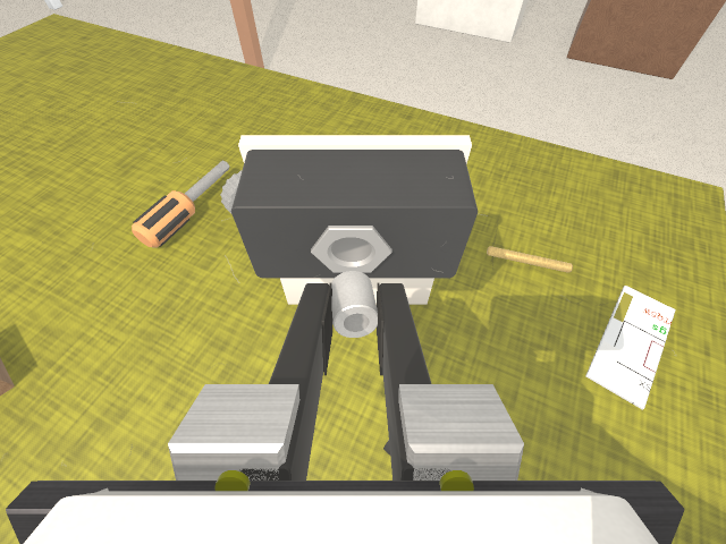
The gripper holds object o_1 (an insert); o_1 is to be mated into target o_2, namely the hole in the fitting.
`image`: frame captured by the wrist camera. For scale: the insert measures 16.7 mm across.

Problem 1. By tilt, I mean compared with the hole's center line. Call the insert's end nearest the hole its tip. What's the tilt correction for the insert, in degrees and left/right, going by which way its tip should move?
6° right
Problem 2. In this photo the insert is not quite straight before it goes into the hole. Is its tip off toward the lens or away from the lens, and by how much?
Away from the lens, 17°
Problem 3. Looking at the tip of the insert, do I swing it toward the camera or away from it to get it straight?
Toward
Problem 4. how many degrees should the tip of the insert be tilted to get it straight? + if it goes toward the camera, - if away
+17°
